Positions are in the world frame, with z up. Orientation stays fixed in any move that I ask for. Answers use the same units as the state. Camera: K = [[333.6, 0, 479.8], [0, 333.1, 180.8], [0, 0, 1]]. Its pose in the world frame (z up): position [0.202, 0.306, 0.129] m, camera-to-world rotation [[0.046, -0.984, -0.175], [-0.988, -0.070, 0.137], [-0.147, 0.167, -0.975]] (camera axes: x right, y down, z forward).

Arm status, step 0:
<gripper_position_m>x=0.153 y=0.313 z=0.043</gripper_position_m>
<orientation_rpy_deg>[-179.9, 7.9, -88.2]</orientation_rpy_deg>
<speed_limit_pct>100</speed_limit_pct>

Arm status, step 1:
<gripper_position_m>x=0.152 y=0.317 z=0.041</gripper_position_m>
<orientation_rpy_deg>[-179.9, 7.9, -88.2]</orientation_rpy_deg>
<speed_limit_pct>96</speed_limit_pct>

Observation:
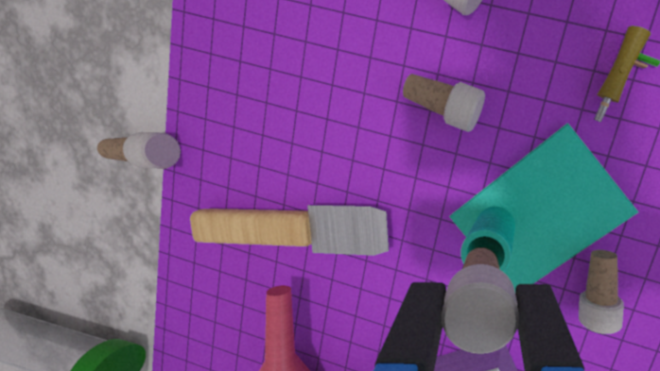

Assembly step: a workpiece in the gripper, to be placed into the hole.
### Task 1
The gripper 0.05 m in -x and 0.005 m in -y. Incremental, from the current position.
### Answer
x=-0.050 y=-0.005 z=0.000
